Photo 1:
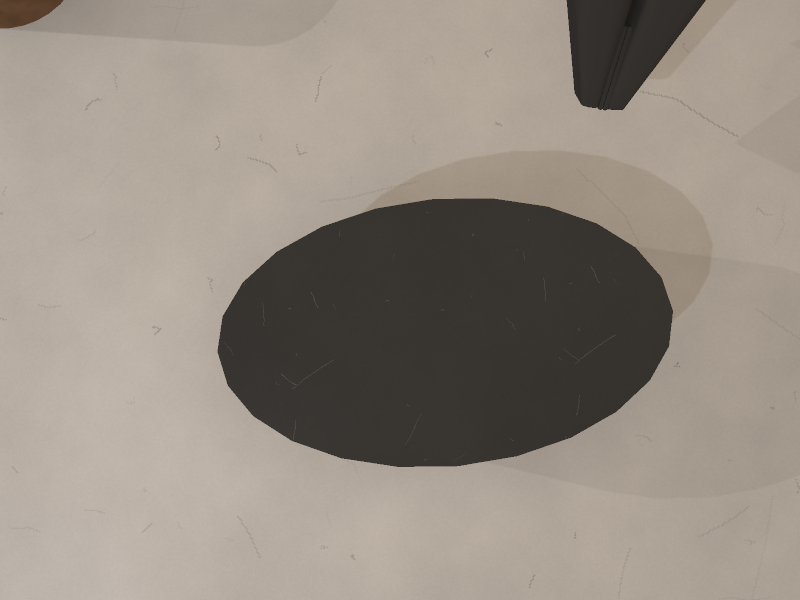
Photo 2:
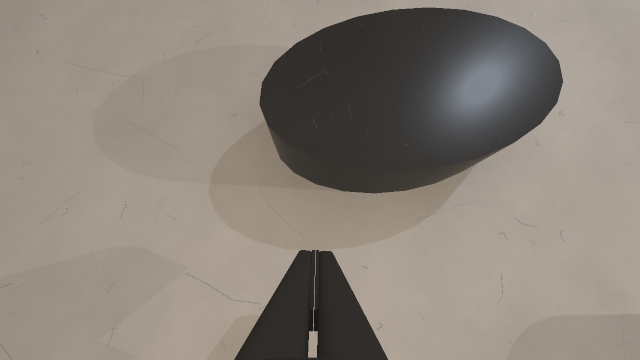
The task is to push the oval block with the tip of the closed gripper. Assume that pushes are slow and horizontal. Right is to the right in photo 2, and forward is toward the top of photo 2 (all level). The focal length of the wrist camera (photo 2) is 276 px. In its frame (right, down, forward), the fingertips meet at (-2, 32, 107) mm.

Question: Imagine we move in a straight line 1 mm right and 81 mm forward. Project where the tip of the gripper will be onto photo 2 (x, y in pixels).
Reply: (318, 79)

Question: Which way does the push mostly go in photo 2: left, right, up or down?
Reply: up

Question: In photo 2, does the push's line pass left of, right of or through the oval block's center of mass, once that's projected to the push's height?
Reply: Left of it

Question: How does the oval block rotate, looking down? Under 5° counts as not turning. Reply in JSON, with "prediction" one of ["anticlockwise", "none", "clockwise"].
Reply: {"prediction": "clockwise"}

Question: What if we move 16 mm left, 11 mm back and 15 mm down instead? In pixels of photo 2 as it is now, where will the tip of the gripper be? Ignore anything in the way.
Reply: (278, 287)

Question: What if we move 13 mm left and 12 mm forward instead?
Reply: (283, 230)
